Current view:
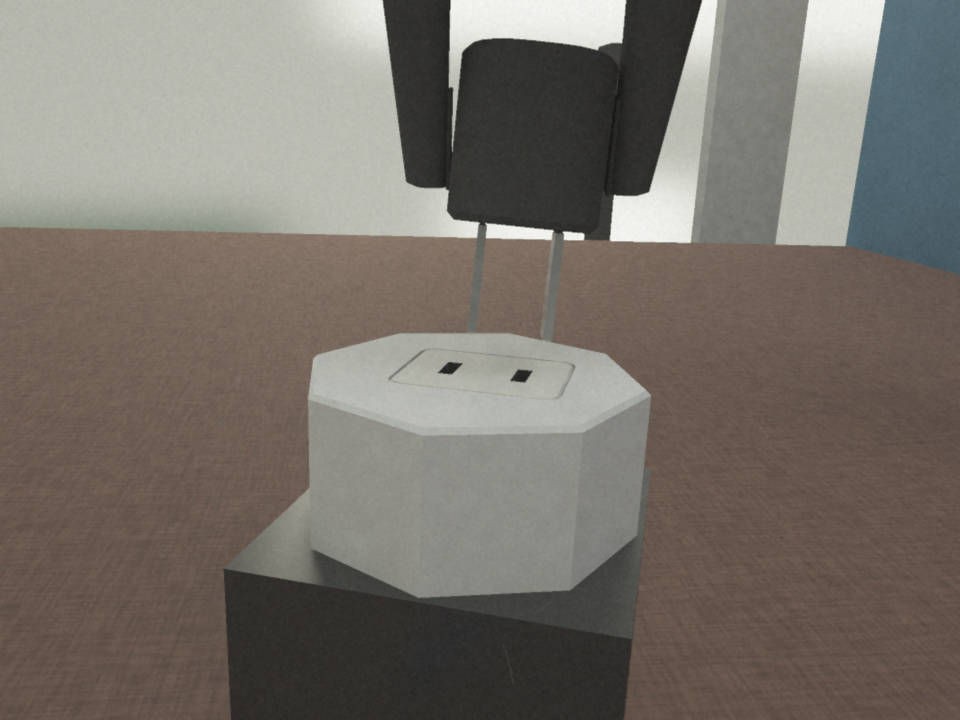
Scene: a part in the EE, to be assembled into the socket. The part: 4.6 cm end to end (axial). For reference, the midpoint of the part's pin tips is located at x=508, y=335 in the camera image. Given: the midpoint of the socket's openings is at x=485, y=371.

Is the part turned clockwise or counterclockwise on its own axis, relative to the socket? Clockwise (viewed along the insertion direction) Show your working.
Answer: Across its bottom, its midline runs from x=467, y=331 to x=549, y=339
Matched to the socket, that would run from x=468, y=330 to x=549, y=341
So it's rolled about 13° counterclockwise
Answer: Counterclockwise
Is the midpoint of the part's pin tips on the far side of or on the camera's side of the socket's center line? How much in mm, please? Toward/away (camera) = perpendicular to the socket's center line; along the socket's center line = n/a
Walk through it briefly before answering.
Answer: Bottom at x=508, y=335, socket at x=485, y=371
Gap along the axis ≈ 6.8 mm
Pushed straight in, it lands at x=506, y=373
Its miss has a component of 0.9 px towards the camera
Scale that way ≈ 1.66 px/mm
Offset = 0.9 / 1.66 = 0.5 mm
Answer: Camera's side, 0.5 mm
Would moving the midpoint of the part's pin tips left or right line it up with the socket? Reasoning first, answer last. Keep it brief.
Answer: Bottom at x=508, y=335, socket at x=485, y=371
Gap along the axis ≈ 6.8 mm
Pushed straight in, it lands at x=506, y=373
Its miss has a component of 21.0 px right
Scale that way ≈ 5.78 px/mm
Offset = 21.0 / 5.78 = 3.6 mm
Answer: Left
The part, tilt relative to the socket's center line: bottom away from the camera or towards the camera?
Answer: Towards
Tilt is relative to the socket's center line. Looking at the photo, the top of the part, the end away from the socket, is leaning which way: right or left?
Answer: right
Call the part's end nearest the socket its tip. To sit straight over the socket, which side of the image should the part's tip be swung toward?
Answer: Right
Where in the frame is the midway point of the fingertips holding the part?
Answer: x=527, y=188
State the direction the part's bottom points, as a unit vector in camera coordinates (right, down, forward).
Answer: [-0.10, 0.98, 0.17]
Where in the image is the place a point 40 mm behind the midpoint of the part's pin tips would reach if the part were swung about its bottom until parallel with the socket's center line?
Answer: x=521, y=89
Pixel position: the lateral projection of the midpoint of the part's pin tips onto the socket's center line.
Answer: x=487, y=333
